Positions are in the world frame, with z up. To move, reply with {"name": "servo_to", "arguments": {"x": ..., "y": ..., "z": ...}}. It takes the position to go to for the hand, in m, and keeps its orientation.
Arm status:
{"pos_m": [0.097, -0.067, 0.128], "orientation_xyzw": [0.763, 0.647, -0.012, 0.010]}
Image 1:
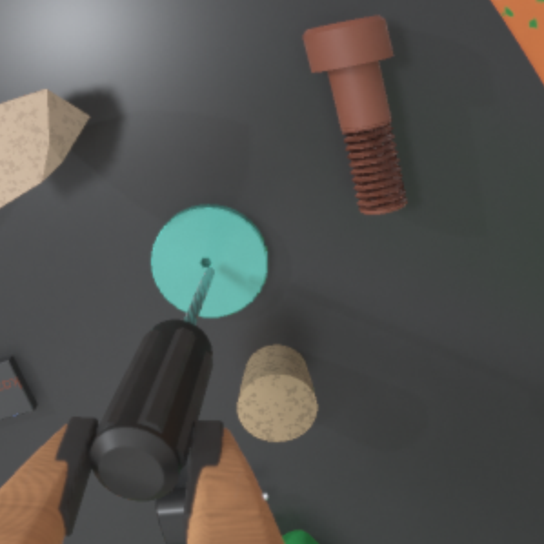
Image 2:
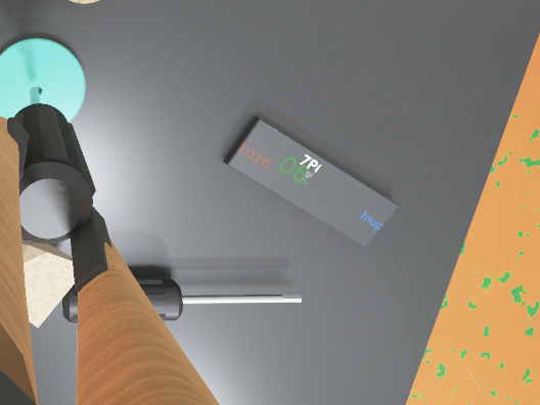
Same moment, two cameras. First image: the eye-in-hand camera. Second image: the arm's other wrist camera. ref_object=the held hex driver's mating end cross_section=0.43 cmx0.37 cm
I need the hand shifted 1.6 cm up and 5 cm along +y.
{"name": "servo_to", "arguments": {"x": 0.097, "y": -0.017, "z": 0.144}}
